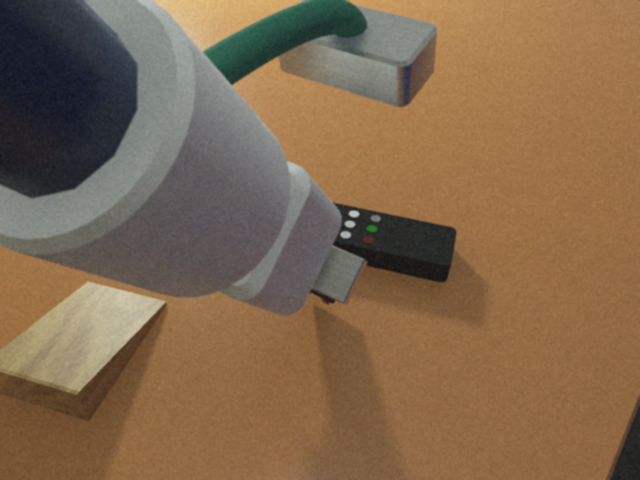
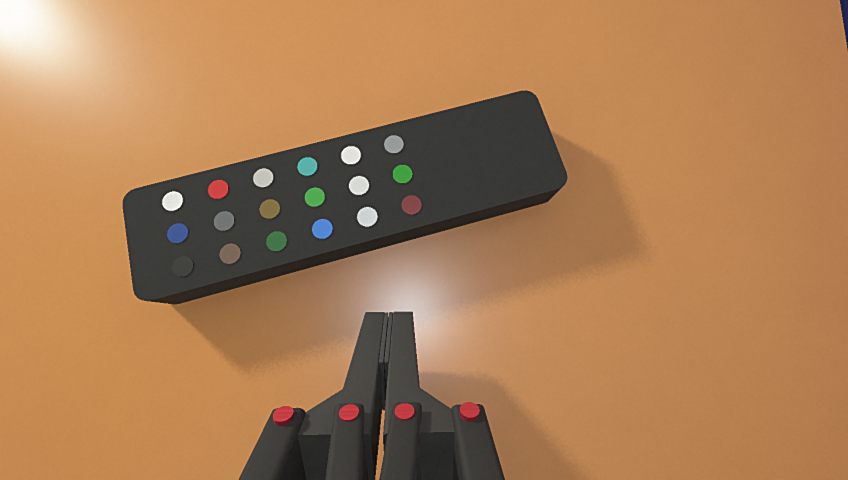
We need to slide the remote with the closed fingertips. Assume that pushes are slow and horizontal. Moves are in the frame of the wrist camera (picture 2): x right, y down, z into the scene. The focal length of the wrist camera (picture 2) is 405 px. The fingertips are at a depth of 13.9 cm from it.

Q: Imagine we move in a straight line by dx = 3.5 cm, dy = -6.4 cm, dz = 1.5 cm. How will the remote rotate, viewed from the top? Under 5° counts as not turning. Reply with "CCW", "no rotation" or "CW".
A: CCW

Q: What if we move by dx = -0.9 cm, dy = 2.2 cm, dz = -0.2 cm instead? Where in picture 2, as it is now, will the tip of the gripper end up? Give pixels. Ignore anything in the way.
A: (362, 402)

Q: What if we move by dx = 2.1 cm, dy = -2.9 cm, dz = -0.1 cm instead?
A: (452, 249)
